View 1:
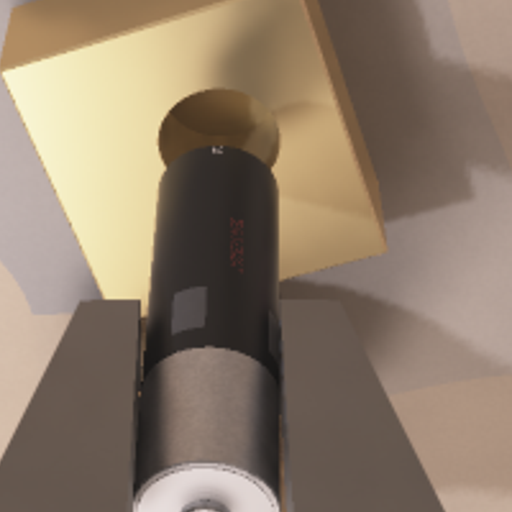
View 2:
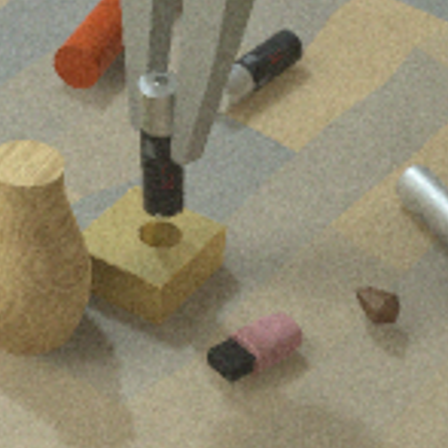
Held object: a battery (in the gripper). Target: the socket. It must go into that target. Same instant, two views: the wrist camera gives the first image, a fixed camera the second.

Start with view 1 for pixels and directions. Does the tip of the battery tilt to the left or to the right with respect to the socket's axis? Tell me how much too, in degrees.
1° right
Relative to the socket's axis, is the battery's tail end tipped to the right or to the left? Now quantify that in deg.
1° left
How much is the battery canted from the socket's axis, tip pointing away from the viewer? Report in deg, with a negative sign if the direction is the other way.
-5
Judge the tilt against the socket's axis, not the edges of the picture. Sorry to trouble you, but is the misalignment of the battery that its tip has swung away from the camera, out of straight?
No
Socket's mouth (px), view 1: [219, 142]
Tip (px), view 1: [218, 192]
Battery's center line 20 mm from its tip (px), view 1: [213, 305]
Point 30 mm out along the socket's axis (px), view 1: [218, 284]
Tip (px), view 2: [163, 205]
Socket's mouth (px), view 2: [160, 234]
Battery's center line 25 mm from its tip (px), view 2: [162, 145]
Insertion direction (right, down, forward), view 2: [-0.09, 0.74, 0.66]
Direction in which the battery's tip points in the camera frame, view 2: [-0.01, 0.72, 0.69]
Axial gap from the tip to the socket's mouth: 12.3 mm
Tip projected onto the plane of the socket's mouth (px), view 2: [161, 233]
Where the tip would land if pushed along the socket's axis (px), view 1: [218, 139]
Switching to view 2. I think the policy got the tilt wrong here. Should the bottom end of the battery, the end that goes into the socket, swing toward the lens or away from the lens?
toward
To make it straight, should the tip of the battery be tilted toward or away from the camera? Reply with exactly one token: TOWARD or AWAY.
TOWARD
